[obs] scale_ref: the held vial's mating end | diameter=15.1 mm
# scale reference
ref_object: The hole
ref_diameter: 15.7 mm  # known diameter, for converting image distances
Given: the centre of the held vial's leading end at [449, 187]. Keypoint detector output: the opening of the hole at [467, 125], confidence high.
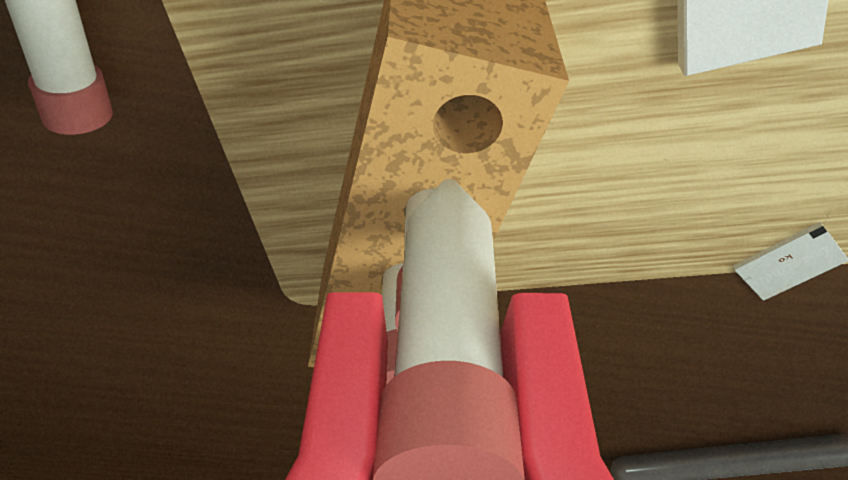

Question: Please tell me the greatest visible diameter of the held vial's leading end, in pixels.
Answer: 19 px

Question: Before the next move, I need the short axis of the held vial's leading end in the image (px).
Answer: 16 px

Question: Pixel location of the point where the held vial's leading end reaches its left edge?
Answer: [439, 187]

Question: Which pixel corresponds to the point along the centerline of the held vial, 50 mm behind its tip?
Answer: [448, 398]

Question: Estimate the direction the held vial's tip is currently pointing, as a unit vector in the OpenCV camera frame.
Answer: [0.03, -0.63, 0.78]

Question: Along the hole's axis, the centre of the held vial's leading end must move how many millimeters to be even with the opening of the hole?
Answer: 25 mm

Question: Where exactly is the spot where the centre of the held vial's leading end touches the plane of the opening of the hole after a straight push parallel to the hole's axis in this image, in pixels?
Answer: [446, 114]

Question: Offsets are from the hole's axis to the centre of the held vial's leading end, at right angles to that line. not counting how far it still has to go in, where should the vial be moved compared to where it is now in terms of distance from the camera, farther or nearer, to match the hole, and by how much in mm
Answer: farther, 3 mm

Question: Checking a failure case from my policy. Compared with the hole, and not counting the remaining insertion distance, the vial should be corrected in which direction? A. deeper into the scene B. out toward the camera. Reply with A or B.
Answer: A

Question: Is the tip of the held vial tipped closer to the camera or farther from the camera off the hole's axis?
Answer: farther

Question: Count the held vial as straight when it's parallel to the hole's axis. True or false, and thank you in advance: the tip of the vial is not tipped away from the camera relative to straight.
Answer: False
